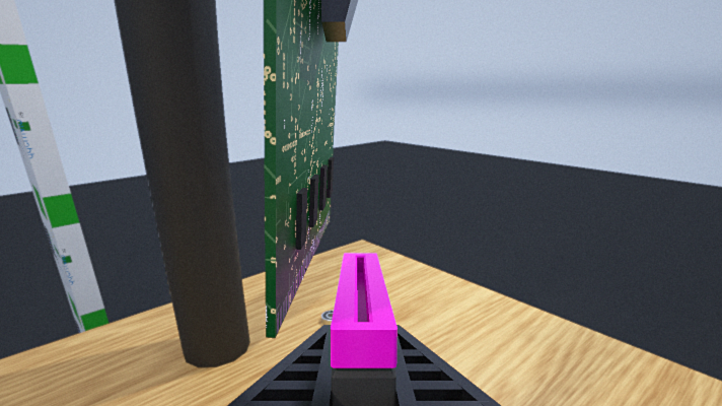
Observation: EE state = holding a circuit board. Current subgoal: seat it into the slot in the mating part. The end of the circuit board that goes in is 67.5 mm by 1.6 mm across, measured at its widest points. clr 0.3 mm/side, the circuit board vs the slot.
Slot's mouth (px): [361, 278]
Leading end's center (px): [307, 261]
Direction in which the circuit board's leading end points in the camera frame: [-0.07, 0.93, 0.37]
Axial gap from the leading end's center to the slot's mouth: 7 mm
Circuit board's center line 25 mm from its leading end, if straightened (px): [305, 152]
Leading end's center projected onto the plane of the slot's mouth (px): [308, 288]
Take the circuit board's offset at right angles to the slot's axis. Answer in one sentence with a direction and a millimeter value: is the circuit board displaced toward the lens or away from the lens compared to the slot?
It is displaced 10 mm toward the lens.
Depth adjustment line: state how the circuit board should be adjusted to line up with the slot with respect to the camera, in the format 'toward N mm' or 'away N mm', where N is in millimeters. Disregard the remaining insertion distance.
away 10 mm
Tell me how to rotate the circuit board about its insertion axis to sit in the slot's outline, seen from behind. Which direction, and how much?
Counterclockwise, 3 degrees
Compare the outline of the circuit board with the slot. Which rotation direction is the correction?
Counterclockwise
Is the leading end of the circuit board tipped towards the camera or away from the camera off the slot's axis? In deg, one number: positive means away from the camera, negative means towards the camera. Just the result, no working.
11
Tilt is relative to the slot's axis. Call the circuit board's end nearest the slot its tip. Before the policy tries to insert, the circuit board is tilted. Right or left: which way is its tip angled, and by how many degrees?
Left, 4 degrees
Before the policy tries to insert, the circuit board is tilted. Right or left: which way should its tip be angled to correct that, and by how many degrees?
Right, 4 degrees
